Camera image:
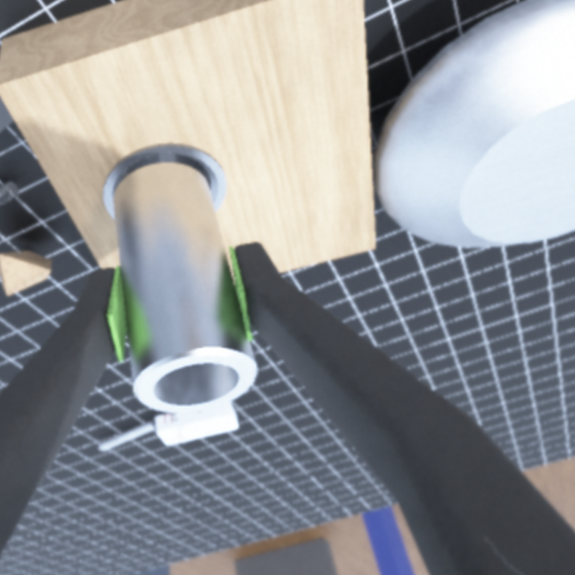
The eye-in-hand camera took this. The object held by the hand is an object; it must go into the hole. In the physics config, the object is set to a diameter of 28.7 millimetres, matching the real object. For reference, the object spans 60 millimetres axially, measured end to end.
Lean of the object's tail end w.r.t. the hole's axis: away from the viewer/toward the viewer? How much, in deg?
away, 2°

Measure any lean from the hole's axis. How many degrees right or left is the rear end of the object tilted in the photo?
2° right.

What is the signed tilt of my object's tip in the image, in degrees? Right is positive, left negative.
-2°

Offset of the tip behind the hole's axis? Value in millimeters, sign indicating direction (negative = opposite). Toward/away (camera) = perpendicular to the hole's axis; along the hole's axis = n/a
-4.7

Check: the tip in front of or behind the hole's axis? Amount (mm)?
in front, 4.7 mm

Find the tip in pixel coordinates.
x=161, y=198

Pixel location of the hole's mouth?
x=165, y=193

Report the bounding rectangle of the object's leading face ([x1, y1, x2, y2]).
[113, 162, 209, 231]

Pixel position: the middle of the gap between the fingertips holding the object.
x=178, y=277

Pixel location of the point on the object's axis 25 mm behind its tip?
x=174, y=265

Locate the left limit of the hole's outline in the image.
x=119, y=200

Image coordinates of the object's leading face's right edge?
x=209, y=190

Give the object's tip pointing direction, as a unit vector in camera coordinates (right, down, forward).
[-0.13, -0.73, 0.67]

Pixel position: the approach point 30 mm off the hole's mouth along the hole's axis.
x=176, y=269

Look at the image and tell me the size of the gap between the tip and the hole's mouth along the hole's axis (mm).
6.7 mm

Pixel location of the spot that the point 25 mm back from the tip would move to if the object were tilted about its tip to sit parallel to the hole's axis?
x=170, y=264

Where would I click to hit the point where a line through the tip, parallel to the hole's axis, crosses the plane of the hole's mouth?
x=159, y=183
